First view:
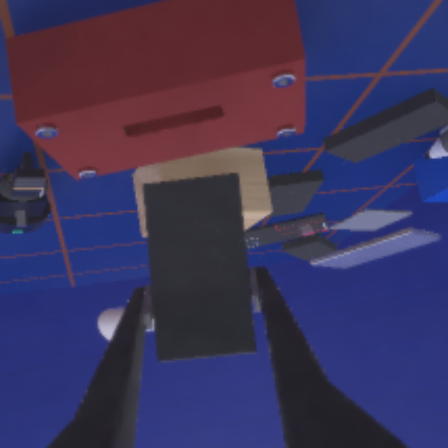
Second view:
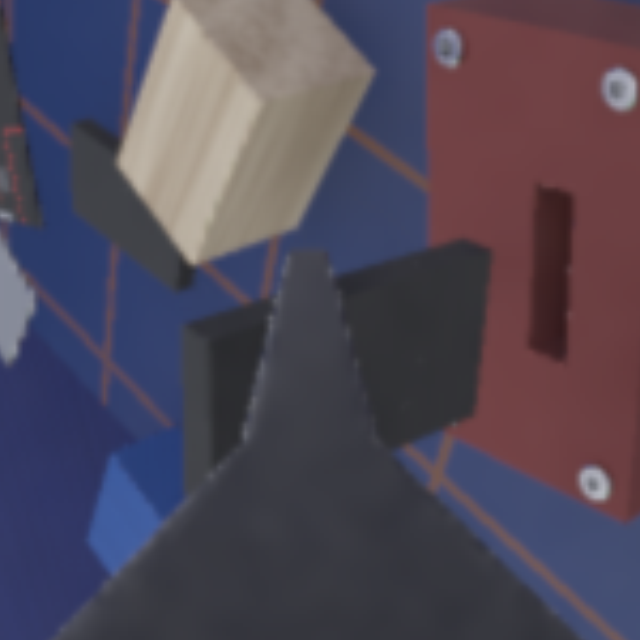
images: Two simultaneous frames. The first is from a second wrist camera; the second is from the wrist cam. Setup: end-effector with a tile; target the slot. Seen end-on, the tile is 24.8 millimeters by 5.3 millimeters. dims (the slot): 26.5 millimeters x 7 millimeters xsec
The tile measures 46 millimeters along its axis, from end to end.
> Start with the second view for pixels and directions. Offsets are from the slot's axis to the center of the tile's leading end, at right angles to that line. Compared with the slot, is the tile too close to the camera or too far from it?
Too far
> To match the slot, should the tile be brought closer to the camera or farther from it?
Closer
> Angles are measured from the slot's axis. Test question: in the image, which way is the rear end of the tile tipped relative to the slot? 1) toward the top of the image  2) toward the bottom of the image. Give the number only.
1
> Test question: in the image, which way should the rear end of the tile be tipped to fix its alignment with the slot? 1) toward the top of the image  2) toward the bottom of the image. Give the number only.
2
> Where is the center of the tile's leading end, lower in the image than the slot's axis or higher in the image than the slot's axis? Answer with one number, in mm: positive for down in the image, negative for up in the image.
2
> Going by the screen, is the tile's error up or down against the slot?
The error is down on the screen.
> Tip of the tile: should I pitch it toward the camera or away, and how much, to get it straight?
Toward, 2°
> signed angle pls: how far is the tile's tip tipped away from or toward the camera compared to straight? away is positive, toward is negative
+2°
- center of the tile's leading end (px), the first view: (191, 181)
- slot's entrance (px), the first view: (173, 122)
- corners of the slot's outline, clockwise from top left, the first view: (121, 127), (220, 105), (223, 117), (128, 137)
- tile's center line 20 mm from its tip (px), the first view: (198, 256)
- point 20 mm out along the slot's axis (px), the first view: (184, 194)
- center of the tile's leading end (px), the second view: (471, 328)
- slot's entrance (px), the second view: (549, 275)
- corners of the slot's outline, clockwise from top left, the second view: (533, 182), (572, 195), (564, 364), (528, 349)
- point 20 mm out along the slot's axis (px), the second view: (454, 318)
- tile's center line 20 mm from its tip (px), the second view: (362, 368)
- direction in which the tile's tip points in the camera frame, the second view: [0.75, -0.32, 0.58]
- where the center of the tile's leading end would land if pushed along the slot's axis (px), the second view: (551, 291)
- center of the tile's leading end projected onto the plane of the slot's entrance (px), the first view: (181, 119)
